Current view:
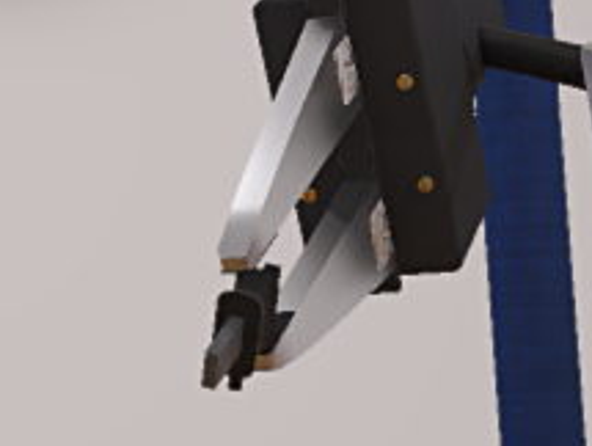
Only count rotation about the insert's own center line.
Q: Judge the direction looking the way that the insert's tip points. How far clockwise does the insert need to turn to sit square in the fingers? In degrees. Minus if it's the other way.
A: 19
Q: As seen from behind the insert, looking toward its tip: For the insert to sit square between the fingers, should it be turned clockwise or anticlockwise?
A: Clockwise
